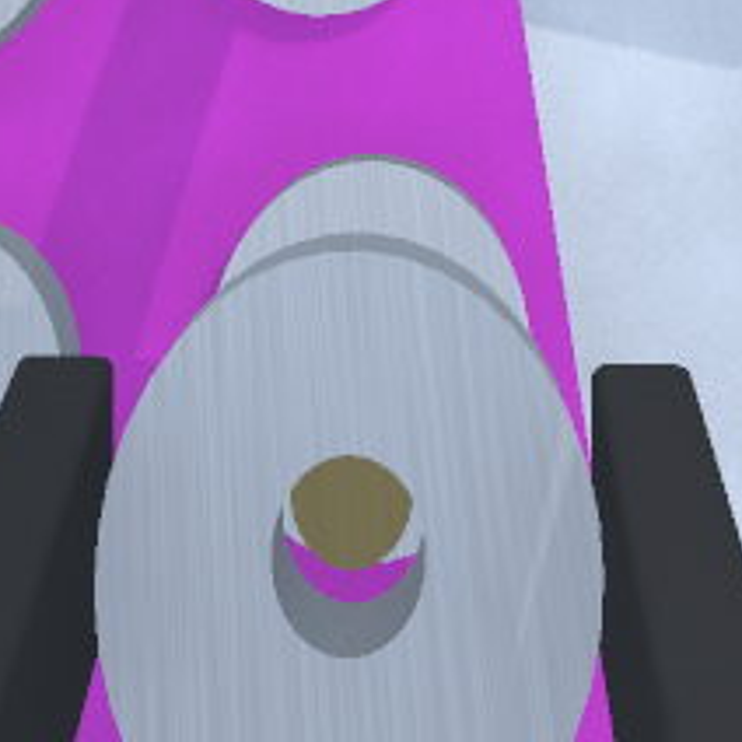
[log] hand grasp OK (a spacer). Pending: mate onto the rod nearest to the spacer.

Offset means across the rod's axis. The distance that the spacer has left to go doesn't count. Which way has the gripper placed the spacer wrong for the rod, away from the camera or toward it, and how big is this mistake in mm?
Away from the camera, 0.8 mm.
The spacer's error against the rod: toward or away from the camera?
Away
